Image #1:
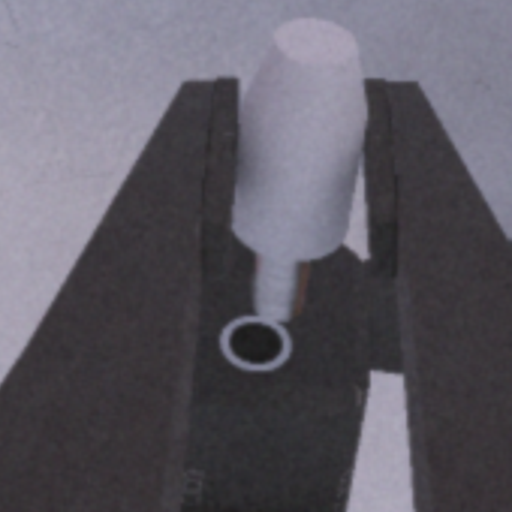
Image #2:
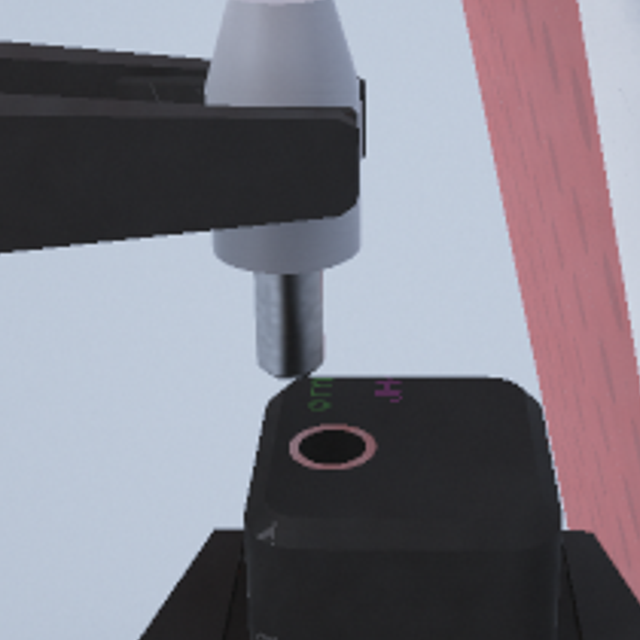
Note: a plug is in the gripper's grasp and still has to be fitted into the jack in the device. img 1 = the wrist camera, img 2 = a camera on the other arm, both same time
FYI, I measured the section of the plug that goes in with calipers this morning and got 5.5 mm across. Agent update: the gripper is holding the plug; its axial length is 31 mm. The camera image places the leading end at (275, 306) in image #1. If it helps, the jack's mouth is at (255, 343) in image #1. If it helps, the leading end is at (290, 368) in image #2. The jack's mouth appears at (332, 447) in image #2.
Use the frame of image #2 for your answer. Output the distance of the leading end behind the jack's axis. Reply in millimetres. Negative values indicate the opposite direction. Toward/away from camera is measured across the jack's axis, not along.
-0.9

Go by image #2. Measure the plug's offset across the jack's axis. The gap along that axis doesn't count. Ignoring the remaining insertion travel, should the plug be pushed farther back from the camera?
Yes.

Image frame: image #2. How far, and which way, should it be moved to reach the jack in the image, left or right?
3.3 mm right
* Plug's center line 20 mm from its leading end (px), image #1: (300, 140)
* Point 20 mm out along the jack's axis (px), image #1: (278, 186)
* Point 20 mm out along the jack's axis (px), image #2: (328, 228)
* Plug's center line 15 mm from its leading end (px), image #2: (286, 197)
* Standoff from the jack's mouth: 8.0 mm
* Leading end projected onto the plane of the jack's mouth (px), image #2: (293, 454)
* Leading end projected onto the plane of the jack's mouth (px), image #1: (266, 368)
